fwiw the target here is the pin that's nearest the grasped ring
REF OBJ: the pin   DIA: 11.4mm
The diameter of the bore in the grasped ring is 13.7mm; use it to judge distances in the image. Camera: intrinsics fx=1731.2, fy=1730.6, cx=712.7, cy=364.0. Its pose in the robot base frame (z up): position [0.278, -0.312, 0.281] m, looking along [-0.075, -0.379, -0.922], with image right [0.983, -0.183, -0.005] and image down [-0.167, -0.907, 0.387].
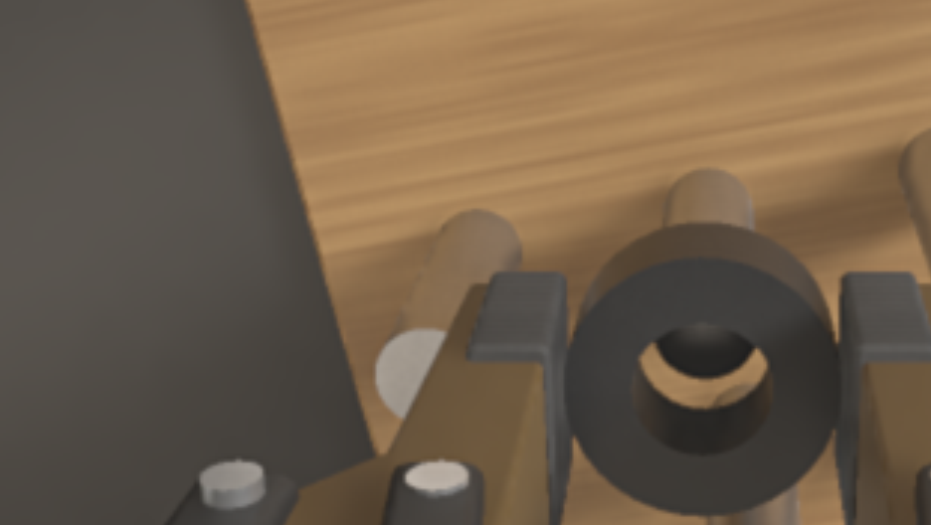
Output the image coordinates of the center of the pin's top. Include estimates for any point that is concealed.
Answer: (705, 330)

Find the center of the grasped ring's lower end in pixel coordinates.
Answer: (704, 346)

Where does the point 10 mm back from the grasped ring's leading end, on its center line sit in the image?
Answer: (702, 381)

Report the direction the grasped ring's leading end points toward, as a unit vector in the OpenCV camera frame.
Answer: [0.01, -0.35, 0.94]

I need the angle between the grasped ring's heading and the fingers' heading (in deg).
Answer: 3

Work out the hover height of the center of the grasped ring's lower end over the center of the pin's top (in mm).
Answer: 5.6

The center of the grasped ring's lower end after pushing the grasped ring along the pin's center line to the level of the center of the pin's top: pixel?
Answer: (705, 326)

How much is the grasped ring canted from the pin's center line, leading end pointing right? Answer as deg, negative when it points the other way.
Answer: 1

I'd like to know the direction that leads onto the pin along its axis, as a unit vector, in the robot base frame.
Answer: [0.00, 0.00, -1.00]

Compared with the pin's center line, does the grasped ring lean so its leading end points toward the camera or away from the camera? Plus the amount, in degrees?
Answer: 2 deg away

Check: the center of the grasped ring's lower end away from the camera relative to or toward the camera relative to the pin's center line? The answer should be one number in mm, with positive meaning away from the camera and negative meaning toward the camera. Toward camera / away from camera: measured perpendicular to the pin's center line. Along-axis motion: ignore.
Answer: -0.5

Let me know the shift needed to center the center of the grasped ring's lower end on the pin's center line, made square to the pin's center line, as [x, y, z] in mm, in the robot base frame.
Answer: [0.0, -0.5, 0.0]

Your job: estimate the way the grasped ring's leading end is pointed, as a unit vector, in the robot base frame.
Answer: [0.00, -0.04, -1.00]

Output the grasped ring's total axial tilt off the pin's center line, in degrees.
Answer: 2
